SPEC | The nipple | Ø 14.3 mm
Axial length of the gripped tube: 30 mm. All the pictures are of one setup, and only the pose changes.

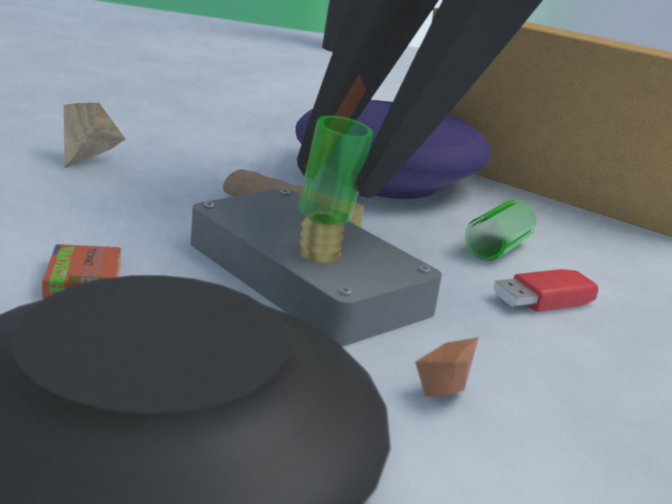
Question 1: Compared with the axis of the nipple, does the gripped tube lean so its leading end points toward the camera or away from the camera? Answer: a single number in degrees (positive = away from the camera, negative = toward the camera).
3
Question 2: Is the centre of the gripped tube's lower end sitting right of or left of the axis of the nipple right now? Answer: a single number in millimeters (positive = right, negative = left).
0
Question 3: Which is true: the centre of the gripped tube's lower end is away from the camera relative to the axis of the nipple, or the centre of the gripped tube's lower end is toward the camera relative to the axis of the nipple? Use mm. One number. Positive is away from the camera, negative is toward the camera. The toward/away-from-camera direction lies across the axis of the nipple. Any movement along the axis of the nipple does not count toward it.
0
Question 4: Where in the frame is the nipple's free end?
(324, 217)

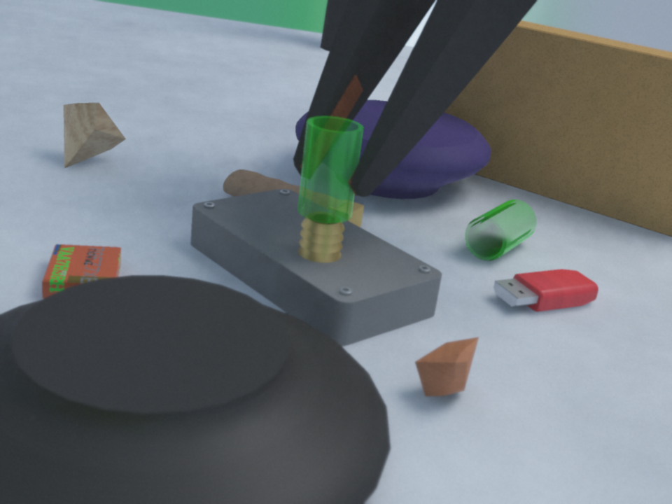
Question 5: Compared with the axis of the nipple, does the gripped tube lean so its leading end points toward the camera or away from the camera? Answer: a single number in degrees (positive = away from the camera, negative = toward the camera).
0
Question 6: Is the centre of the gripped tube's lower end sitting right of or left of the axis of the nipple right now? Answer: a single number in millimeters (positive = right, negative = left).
0
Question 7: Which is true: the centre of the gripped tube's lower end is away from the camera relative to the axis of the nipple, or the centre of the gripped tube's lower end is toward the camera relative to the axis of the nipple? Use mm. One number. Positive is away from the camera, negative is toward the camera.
0
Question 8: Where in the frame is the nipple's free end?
(324, 217)

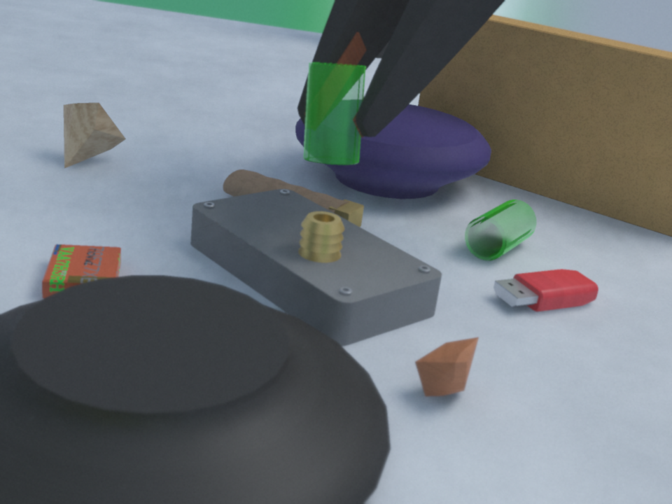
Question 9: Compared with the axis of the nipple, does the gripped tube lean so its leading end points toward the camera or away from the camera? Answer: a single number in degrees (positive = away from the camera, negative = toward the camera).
-10
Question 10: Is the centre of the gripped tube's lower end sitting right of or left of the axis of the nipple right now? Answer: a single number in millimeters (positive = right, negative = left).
0
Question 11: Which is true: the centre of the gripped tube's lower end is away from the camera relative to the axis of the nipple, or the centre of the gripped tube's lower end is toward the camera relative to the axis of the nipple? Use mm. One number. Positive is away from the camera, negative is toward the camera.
0
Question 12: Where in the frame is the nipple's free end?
(324, 217)

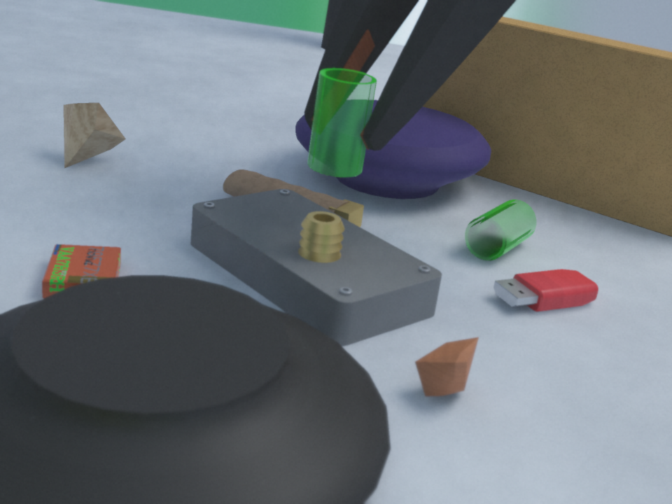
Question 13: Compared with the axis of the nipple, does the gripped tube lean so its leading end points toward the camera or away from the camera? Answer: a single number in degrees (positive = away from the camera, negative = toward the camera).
1
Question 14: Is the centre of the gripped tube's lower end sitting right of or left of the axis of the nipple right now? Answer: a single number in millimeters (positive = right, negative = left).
1
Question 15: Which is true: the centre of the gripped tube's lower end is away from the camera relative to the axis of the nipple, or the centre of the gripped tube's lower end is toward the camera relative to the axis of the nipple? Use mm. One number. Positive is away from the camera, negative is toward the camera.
2
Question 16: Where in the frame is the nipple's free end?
(324, 217)

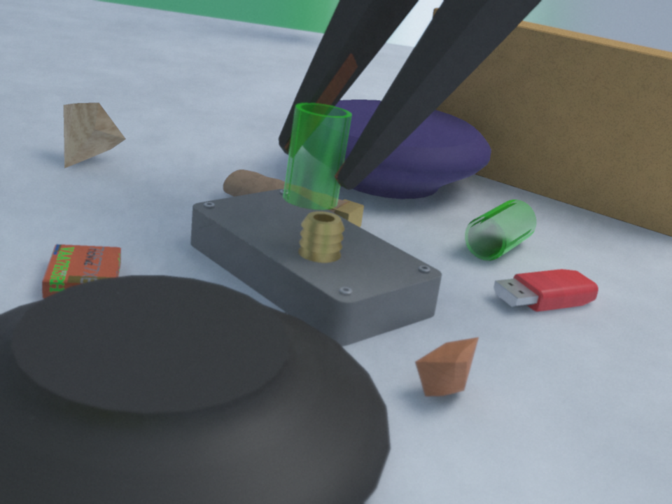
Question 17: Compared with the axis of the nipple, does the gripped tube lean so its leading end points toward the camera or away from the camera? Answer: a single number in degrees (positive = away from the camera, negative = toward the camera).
-3
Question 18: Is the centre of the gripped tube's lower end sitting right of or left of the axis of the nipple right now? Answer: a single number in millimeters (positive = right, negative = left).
-5
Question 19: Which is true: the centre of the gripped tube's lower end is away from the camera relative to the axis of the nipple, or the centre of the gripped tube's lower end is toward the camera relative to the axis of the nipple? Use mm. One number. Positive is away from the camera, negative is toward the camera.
-1
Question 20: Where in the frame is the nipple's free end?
(324, 217)

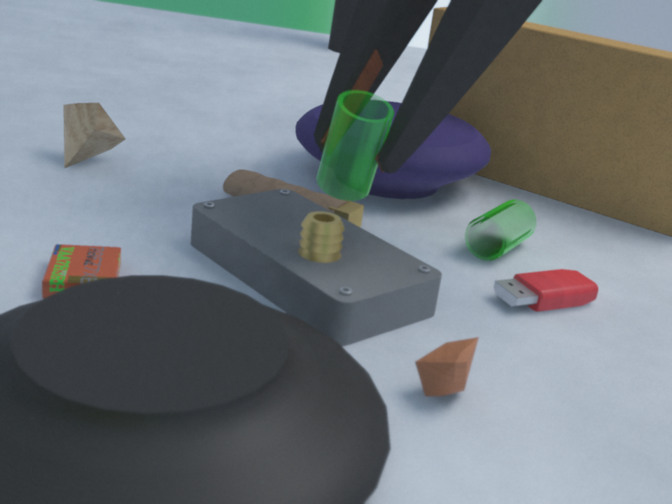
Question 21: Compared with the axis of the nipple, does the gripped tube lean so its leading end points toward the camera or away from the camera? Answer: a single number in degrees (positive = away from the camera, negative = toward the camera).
16
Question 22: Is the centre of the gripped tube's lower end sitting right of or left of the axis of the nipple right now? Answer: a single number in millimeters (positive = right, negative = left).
5
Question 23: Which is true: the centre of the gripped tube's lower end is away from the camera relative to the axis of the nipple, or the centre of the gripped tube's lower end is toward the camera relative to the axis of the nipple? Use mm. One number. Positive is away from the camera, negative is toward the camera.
3
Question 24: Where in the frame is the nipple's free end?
(324, 217)
